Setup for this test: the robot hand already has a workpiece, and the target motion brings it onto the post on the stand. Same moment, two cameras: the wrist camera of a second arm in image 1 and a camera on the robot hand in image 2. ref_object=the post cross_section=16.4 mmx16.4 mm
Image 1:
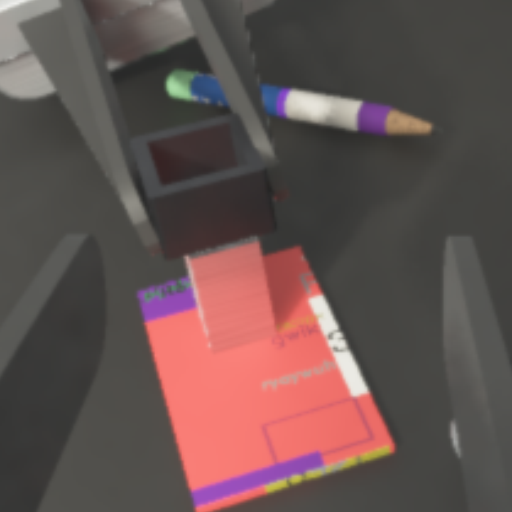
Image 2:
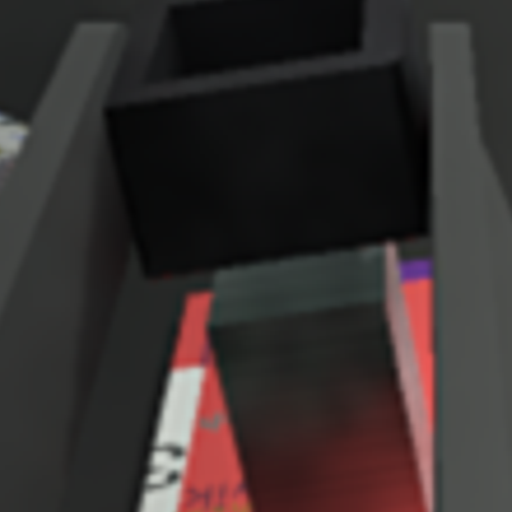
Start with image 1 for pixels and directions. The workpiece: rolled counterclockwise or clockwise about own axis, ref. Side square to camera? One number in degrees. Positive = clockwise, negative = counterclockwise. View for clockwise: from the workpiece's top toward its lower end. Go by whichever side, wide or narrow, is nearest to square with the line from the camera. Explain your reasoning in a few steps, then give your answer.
Across its lower end, its midline runs from [155, 230] to [264, 201]
Square to the camera, that would run from [154, 227] to [265, 203]
So it's rolled about 5° counterclockwise
So: -5
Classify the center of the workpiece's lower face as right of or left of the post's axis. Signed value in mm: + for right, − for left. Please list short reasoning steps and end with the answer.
Lower end at [210, 215], post at [216, 231]
Gap along the axis ≈ 6.5 mm
Pushed straight on, it lands at [215, 237]
Its miss has a component of 2.7 px left
Scale that way ≈ 4.31 px/mm
Offset = 2.7 / 4.31 = 0.6 mm
So: -0.6
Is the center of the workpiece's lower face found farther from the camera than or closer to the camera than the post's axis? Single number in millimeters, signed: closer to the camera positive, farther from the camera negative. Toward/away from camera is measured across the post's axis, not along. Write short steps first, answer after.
Image 1: lower end at [210, 215], post at [216, 231]
Image 2: lower end at [296, 195], post at [300, 269]
Let g be the gap along the axis, d the offset away from image 1's camera, and s the offset to the right in image 1
s ≈ -0.6 mm
In image 1 it looks 3.9 mm out along the axis: 0.81 g + 0.58 d = 3.9
In image 2 it looks 6.8 mm out along the axis: 0.89 g - 0.45 d + 0.11 s = 6.8
Solving: g = 6.5 mm, d = -2.4 mm
So: 2.4
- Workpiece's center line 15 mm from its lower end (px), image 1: [198, 160]
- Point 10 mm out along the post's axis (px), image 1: [209, 196]
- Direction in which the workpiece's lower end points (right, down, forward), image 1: [0.07, 0.77, 0.63]
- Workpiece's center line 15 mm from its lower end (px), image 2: [264, 48]
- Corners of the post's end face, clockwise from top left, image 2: [222, 241], [388, 215], [385, 299], [204, 327]
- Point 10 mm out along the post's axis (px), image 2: [279, 174]
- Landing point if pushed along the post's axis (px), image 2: [310, 255]
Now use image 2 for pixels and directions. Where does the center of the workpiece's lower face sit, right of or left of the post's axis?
Right
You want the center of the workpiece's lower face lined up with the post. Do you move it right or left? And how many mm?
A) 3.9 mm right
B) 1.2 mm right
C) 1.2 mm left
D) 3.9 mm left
C
